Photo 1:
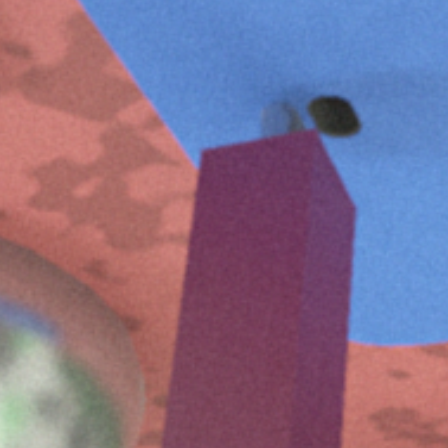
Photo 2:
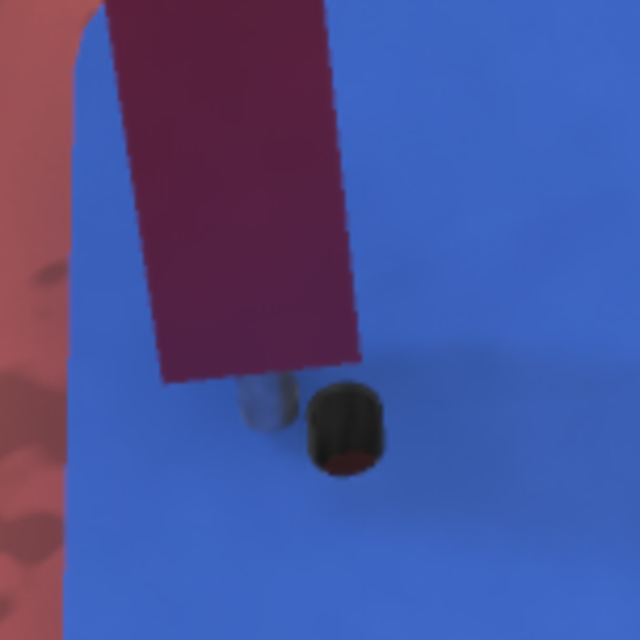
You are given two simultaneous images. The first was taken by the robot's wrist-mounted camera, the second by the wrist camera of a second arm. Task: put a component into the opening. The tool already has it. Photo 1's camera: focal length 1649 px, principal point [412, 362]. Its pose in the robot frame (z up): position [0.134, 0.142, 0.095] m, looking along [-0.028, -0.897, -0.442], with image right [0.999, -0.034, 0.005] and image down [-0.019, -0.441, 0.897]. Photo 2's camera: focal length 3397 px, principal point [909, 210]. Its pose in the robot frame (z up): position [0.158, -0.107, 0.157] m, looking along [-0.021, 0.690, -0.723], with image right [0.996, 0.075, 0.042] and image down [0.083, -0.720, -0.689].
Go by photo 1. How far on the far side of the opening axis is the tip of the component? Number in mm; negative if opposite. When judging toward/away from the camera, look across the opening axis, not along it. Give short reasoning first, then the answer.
Photo 1: tip at [285, 123], opening at [334, 117]
Photo 2: tip at [269, 399], opening at [345, 428]
Let g be the gap along the axis, d the offset away from photo 1's camera, and s the offset to the right in photo 1
s ≈ -4.5 mm
In photo 1 it looks 0.7 mm out along the axis: 0.82 g + 0.57 d + 0.01 s = 0.7
In photo 2 it looks 2.2 mm out along the axis: 0.65 g - 0.71 d - 0.29 s = 2.2
Solving: g = 1.1 mm, d = -0.3 mm
So: -0.3

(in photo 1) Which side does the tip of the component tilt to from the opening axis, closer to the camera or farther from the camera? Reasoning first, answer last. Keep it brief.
Tip at [285, 123]
30 mm back along its center line: [259, 398]
If it were straight, that would be at [275, 422]
The difference has a component of 20.2 px closer to the camera
At about 5.03 px/mm, that's 20.2 / 5.03 = 4.0 mm
Its rear end leans asin(4.0 / 30) = 8° that way, so its tip points farther from the camera
So: Farther

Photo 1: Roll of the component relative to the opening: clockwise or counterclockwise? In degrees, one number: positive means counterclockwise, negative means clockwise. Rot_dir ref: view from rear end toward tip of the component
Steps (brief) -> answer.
Across its tip, its midline runs from [269, 126] to [303, 119]
Matched to the opening, that would run from [268, 126] to [303, 120]
So it's rolled about 2° counterclockwise
So: 2

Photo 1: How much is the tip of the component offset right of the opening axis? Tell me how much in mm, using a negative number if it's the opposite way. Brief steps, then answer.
Tip at [285, 123], opening at [334, 117]
Gap along the axis ≈ 1.1 mm
Pushed straight in, it lands at [286, 113]
Its miss has a component of 48.5 px left
Scale that way ≈ 10.83 px/mm
Offset = 48.5 / 10.83 = 4.5 mm
So: -4.5

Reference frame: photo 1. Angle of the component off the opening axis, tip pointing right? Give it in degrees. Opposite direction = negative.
3

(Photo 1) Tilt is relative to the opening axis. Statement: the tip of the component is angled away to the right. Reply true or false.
true
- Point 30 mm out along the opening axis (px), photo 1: [329, 413]
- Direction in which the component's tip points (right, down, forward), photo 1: [0.03, -0.83, 0.56]
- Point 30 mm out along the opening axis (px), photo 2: [299, 47]
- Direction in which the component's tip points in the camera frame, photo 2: [-0.02, 0.78, 0.62]
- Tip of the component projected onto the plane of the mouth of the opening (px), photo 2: [271, 411]
